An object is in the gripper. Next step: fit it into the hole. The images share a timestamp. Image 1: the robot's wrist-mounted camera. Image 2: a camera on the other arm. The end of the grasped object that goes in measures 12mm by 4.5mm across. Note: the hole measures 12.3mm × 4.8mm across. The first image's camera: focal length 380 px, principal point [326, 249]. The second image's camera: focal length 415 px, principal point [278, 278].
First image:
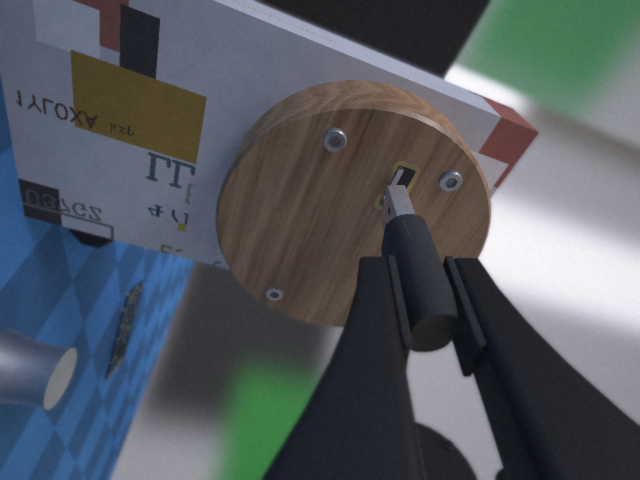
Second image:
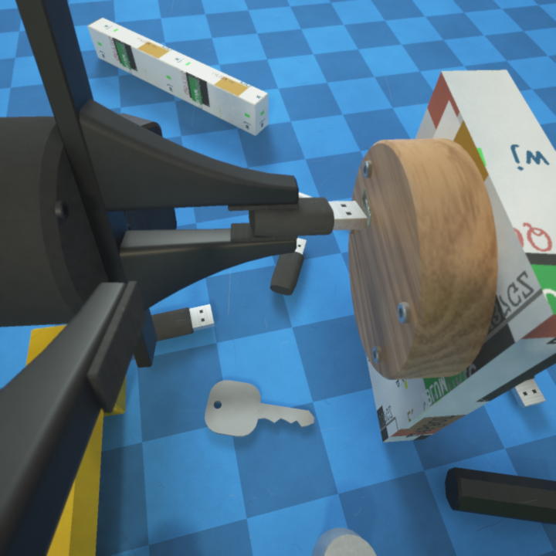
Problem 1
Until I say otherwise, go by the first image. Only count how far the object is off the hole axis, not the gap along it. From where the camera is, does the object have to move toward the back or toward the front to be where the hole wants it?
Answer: front

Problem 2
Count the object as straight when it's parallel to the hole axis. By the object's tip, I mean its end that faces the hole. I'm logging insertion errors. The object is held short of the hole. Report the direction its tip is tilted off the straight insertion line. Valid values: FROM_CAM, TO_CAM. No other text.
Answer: TO_CAM

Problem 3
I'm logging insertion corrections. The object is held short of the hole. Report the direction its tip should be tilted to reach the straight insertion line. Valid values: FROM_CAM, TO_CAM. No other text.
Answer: FROM_CAM

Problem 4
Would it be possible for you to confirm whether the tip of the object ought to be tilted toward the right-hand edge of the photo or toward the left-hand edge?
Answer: It ought to be tilted toward the right-hand edge.

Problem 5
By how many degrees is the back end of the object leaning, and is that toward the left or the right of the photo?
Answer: 2°, toward the right.

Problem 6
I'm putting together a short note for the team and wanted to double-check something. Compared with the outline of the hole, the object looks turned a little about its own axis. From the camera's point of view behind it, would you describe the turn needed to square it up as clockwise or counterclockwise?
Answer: Clockwise

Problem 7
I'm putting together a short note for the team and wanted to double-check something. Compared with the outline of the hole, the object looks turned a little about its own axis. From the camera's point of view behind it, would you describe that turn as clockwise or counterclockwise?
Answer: Counterclockwise

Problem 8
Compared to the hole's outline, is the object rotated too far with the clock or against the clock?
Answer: against

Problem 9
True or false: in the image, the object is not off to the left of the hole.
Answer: False

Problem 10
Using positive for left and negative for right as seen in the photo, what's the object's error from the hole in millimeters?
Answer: +1.9 mm
